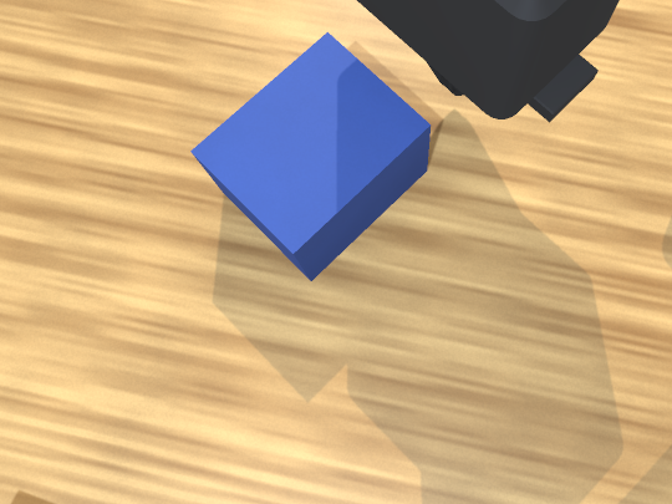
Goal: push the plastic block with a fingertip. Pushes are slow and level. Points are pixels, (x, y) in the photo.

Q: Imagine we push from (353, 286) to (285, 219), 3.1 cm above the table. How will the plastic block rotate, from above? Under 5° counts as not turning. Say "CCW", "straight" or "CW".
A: CW
